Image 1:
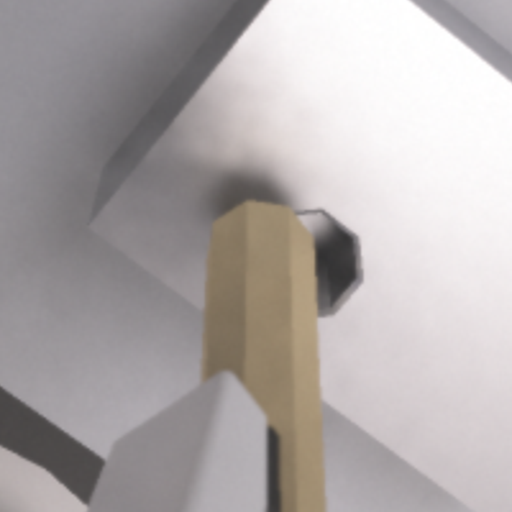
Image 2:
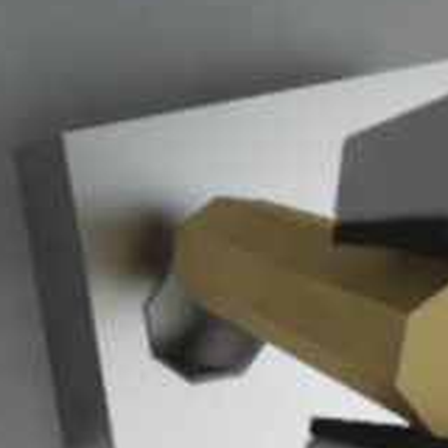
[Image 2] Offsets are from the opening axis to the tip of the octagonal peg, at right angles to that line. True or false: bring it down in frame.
True
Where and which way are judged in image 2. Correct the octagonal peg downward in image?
Yes
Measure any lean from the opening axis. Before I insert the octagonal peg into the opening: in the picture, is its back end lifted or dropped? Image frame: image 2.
Dropped
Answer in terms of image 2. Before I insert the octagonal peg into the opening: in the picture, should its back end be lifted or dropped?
Lifted
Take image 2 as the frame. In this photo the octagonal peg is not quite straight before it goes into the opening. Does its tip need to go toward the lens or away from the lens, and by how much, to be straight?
Toward the lens, 5.4°
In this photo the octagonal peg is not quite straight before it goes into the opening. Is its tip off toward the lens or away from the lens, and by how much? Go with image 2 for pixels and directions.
Away from the lens, 5.4°
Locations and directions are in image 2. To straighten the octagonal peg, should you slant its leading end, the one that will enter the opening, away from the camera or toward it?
toward
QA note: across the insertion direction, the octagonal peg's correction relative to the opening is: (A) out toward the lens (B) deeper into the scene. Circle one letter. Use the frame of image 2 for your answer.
B
